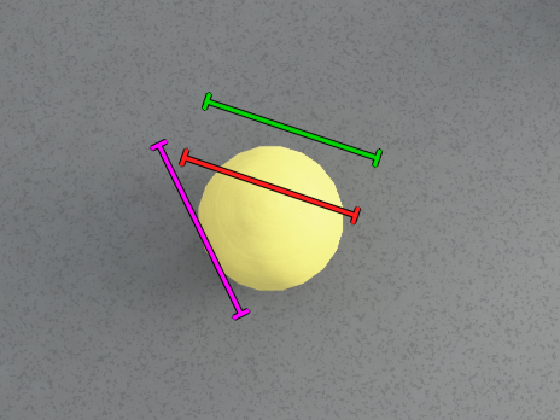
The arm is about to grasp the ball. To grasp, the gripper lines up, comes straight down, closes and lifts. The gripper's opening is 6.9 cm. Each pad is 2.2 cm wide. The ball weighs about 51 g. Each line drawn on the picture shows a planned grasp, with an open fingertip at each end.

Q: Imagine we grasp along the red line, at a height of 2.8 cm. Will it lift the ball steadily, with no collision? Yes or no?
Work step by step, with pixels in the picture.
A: Open fingertips: (184, 157) and (355, 215)
Way in: clear.
The fingers overlap it by 2.7 cm from their tips.
Width at the pads: 5.3 cm
Once gripped, the pads press on it about 5° from head-on.
Weight: about 51 g
Center of mass: (270, 218), 1.2 cm horizontally from the middle of where it's gripped
The pads can hold that.
Answer: Yes
